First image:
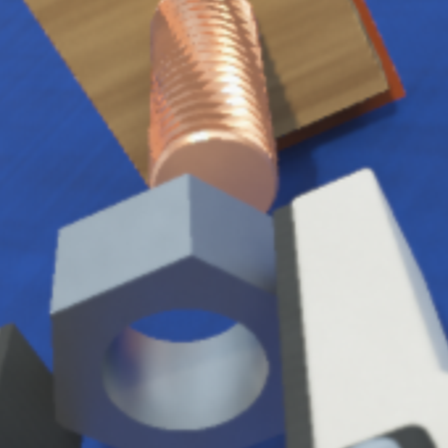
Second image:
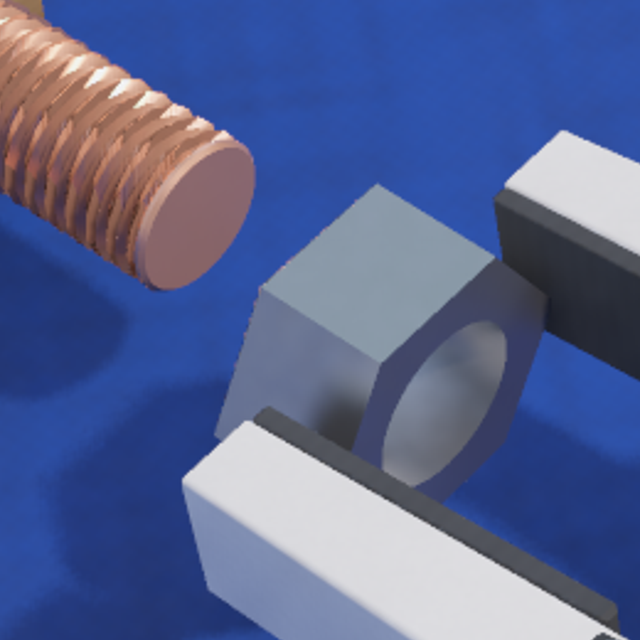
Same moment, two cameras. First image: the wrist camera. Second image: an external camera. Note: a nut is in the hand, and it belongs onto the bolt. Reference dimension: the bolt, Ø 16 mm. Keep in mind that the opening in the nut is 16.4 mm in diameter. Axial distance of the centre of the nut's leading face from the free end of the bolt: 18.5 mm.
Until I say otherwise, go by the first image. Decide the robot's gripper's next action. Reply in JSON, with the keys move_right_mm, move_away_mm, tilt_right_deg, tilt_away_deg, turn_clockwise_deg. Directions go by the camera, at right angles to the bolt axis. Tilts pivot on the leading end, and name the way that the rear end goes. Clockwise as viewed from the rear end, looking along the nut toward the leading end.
{"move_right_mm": 4.1, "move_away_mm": 0.1, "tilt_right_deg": 0, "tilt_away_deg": 0, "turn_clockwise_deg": 0}
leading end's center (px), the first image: (182, 286)
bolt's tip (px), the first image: (214, 188)
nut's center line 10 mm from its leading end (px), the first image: (184, 348)
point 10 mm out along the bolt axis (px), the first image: (218, 238)
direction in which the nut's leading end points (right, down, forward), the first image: [-0.11, -0.64, 0.76]
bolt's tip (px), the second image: (200, 218)
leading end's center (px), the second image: (326, 328)
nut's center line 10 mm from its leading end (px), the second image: (413, 384)
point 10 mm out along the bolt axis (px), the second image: (283, 271)
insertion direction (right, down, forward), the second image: [-0.79, -0.47, 0.40]
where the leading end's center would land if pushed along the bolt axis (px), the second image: (170, 229)
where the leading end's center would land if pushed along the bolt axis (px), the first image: (180, 189)
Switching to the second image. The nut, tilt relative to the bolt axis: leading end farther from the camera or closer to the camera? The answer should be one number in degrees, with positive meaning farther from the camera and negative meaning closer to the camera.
0.0
